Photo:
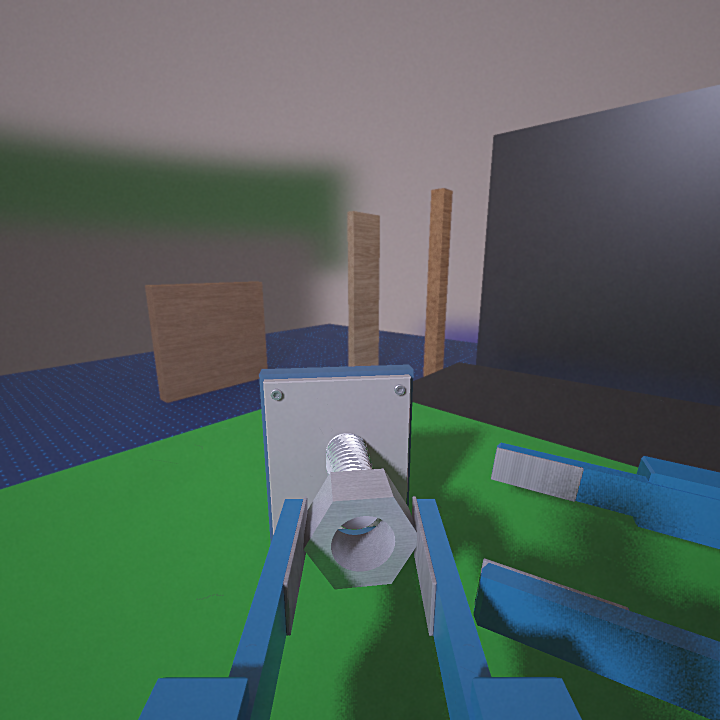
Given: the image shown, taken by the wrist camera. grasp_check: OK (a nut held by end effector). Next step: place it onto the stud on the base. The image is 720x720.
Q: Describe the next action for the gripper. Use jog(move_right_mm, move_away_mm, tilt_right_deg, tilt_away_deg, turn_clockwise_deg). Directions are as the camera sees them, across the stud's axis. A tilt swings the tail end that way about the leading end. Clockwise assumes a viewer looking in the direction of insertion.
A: jog(0.0, 0.0, 0, 0, 0)
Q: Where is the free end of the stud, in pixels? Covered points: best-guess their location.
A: [356, 507]
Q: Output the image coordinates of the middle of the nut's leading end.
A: [357, 510]
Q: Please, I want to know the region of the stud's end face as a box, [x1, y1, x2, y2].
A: [331, 485, 381, 529]
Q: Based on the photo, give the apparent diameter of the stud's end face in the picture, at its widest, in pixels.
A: 50 px
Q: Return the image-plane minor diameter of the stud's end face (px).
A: 43 px
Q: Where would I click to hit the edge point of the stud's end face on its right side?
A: [381, 502]
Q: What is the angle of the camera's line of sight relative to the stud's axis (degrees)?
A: 36°
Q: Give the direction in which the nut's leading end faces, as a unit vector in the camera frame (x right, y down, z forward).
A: [-0.12, -0.24, 0.96]
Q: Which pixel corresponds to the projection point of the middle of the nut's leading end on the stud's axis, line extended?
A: [357, 510]
